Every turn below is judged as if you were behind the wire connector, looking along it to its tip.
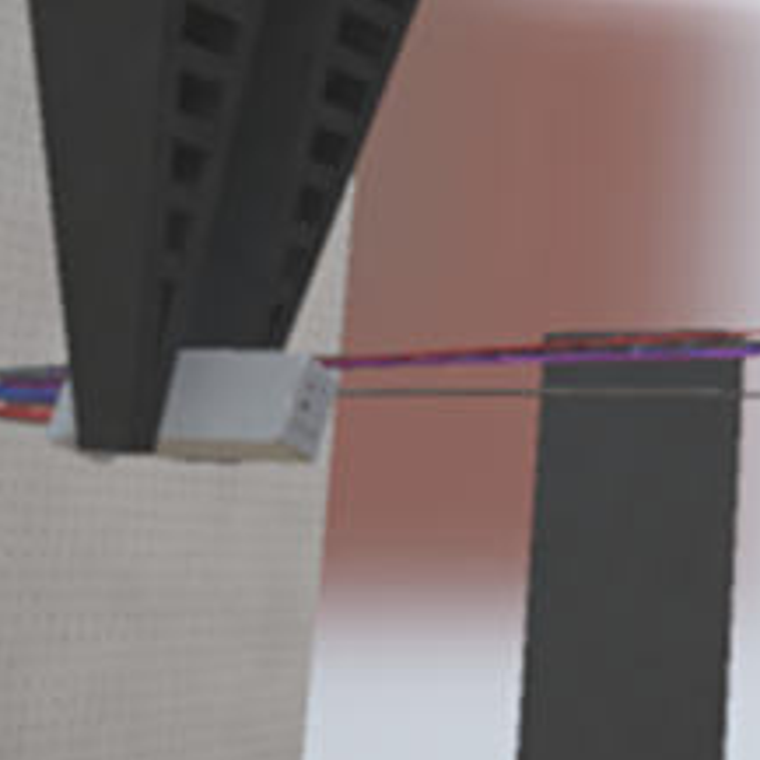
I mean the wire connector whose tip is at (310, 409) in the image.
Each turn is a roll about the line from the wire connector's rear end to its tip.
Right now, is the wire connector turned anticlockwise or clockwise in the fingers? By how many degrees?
16° anticlockwise

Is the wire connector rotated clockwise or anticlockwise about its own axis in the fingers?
anticlockwise
